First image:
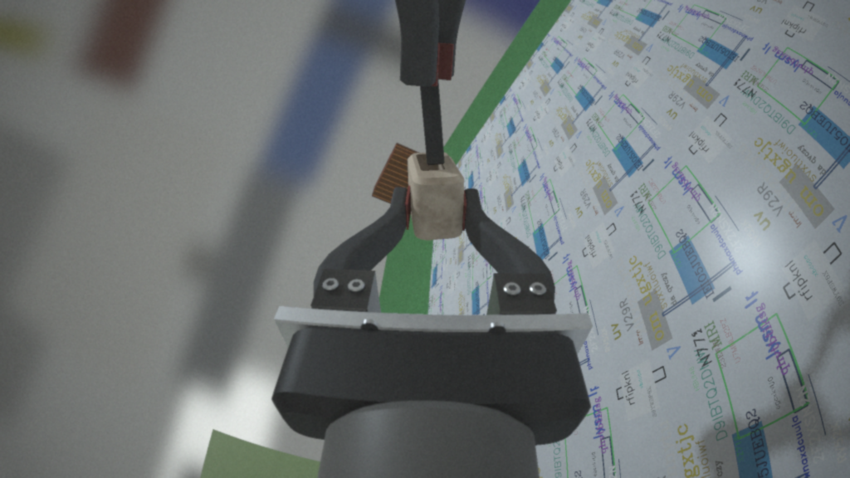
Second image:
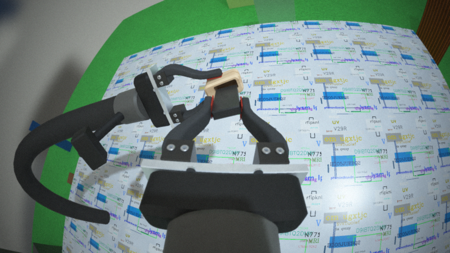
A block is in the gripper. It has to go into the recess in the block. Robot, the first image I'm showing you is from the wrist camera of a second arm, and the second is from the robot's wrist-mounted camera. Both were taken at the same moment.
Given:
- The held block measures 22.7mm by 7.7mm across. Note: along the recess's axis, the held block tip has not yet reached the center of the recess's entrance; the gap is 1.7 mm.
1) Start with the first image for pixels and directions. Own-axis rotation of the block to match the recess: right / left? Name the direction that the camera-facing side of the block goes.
Right
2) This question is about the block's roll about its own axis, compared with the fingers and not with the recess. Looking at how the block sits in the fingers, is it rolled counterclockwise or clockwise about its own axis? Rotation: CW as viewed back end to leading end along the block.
Counterclockwise
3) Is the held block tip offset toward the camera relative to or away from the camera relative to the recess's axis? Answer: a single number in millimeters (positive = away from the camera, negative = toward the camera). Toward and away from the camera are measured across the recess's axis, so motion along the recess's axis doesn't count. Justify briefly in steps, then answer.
The first image: leading end at (435,157), recess at (429,161)
The second image: leading end at (227,90), recess at (226,87)
Let g be the gap along the axis, d the offset away from the first image's camera, and s the offset to the right in the first image
s ≈ 2.7 mm
In the first image it looks 1.7 mm out along the axis: 0.95 g + 0.3 d = 1.7
In the second image it looks 1.1 mm across the axis (right is positive): 0.97 d + 0.23 s = 1.1
Solving: g = 1.6 mm, d = 0.5 mm
=> 0.5
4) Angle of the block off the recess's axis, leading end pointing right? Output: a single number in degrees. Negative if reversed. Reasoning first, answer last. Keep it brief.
Leading end at (435,157)
30 mm back along its center line: (430,93)
If it were straight, that would be at (435,93)
The difference has a component of 4.9 px left
At about 2.31 px/mm, that's 4.9 / 2.31 = 2.1 mm
Its back end leans asin(2.1 / 30) = 4° that way, so its leading end points right
=> 4
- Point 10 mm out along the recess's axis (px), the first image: (429,140)
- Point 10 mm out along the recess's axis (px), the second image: (226,90)
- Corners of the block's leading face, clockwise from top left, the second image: (216,89), (236,84), (237,90), (218,95)
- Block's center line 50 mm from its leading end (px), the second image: (226,108)
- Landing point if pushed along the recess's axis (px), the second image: (227,89)
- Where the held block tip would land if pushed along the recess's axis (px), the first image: (435,161)
